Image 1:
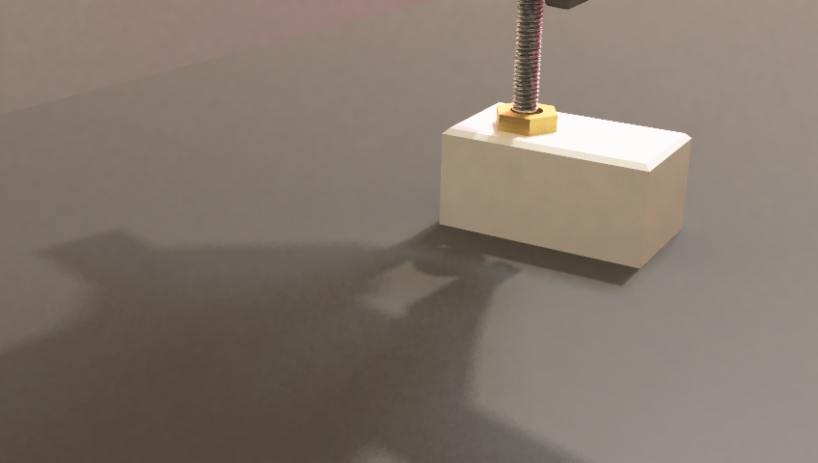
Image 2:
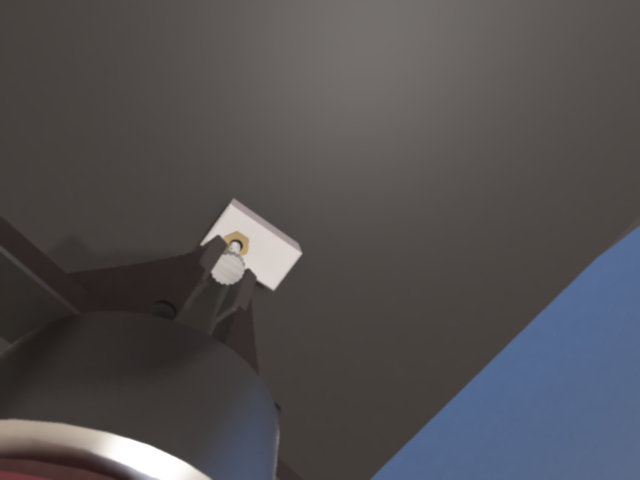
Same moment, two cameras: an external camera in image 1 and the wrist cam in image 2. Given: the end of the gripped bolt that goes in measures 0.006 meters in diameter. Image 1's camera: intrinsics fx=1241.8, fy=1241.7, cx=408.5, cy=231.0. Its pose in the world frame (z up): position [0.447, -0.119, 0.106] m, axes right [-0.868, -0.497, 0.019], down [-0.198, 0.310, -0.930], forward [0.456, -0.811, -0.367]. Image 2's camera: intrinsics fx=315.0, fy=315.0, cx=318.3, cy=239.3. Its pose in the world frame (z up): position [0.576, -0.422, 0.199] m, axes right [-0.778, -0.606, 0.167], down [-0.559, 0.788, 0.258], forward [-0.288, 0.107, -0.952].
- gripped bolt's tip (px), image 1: (524, 110)
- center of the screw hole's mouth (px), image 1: (526, 110)
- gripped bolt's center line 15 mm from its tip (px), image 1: (528, 45)
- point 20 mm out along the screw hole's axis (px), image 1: (531, 24)
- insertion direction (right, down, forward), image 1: [-0.02, 0.93, 0.37]
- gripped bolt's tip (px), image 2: (234, 246)
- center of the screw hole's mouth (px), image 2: (235, 245)
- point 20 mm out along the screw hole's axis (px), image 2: (232, 257)
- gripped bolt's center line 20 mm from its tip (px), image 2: (231, 258)
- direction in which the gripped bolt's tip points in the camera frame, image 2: [-0.17, -0.26, 0.95]
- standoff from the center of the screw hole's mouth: 0.1 mm
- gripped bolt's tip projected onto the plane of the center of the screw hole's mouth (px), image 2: (234, 246)
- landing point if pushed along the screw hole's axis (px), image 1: (524, 110)
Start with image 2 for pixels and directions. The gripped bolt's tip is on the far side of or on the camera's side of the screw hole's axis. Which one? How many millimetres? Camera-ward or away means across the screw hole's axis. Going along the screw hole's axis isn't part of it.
0.6 mm to the far side
